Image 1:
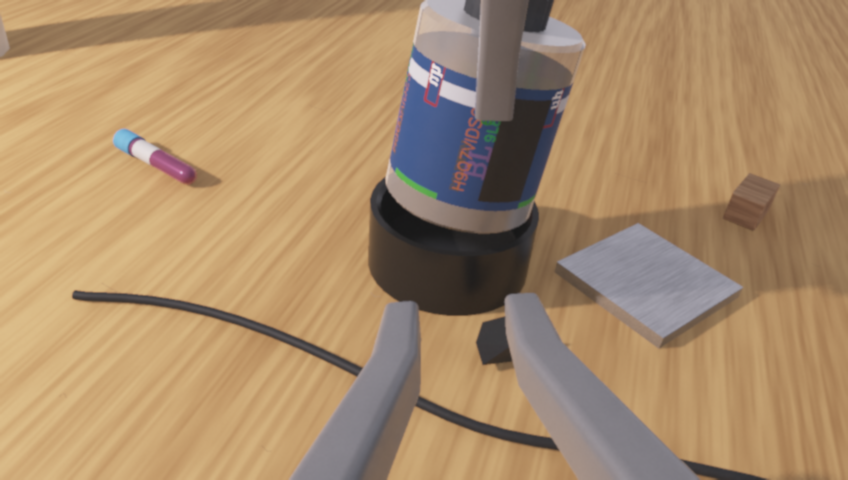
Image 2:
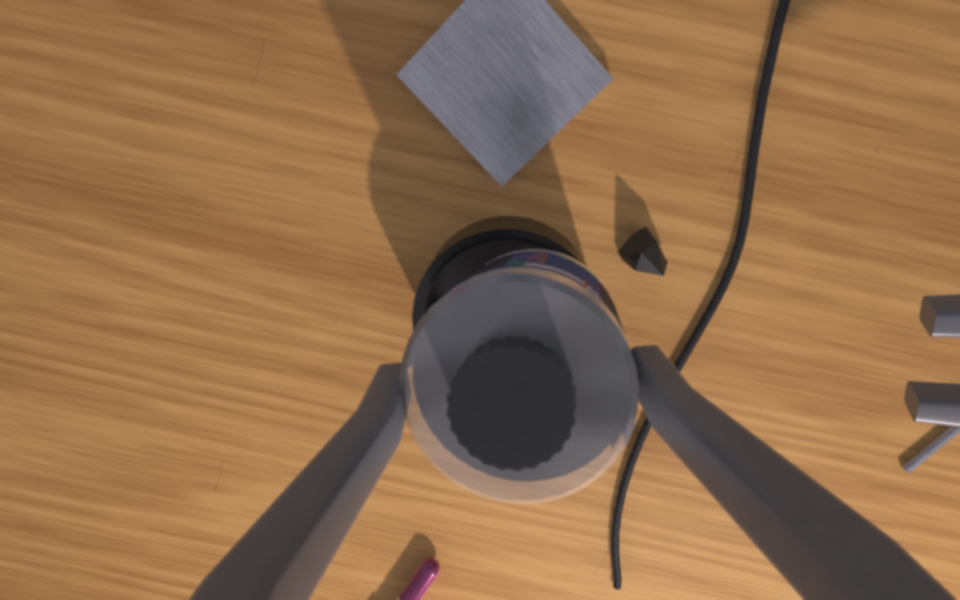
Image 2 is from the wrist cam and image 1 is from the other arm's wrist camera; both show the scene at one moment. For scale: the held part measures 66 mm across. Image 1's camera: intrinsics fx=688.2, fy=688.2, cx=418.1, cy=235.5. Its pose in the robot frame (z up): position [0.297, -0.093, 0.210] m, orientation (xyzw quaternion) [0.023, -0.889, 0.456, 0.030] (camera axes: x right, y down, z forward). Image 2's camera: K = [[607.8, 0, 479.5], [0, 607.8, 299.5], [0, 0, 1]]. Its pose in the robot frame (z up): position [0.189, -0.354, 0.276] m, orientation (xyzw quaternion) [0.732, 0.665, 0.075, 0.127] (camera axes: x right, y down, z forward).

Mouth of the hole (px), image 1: (454, 204)
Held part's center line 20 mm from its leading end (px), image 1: (468, 156)
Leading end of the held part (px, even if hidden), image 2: (534, 331)
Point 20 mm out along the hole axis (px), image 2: (505, 339)
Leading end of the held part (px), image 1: (457, 196)
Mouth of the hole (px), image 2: (506, 323)
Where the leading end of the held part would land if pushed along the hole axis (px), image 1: (454, 218)
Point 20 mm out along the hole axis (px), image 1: (459, 167)
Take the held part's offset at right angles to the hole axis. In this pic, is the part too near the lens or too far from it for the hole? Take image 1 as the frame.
Too near
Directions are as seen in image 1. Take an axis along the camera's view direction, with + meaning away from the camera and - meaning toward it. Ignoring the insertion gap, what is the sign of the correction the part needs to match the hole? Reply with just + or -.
+
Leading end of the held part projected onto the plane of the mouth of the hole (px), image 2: (533, 321)
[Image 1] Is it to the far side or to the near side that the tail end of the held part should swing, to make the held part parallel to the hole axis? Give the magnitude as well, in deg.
5.5° to the near side
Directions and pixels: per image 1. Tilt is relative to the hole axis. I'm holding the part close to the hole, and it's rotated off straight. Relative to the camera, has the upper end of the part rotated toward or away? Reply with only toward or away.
away
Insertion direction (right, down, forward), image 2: [0.06, -0.29, 0.96]
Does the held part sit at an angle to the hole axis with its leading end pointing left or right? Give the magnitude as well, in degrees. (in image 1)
6.9° left
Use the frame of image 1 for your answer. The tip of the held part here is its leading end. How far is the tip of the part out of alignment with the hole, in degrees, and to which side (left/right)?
6.9 degrees, left
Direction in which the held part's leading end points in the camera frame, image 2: [0.16, -0.17, 0.97]
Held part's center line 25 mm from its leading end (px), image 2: (529, 346)
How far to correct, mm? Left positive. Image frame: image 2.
11.6 mm
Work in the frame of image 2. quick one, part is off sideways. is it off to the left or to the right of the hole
to the right
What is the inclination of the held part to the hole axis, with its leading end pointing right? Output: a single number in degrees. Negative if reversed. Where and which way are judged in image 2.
+5.4
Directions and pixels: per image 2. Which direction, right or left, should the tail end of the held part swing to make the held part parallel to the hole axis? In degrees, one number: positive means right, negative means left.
+5.4
